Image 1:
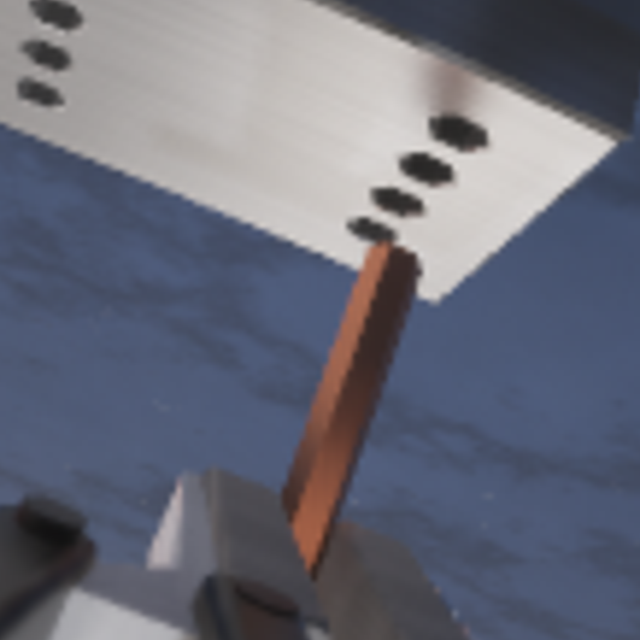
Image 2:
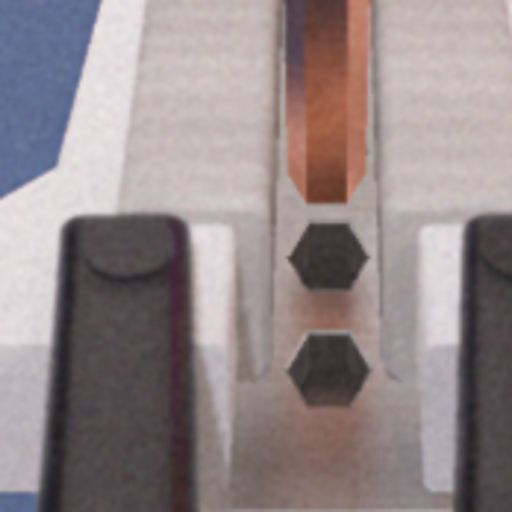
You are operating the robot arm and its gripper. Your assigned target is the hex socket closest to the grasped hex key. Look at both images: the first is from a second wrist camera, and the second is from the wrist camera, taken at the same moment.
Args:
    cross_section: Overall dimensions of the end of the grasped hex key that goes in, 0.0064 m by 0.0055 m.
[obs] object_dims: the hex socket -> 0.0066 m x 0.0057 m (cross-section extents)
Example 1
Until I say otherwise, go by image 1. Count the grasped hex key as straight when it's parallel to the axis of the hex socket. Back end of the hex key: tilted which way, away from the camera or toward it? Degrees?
Away from the camera, 2.5°

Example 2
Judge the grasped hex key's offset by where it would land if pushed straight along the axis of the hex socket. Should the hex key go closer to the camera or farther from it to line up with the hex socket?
Closer
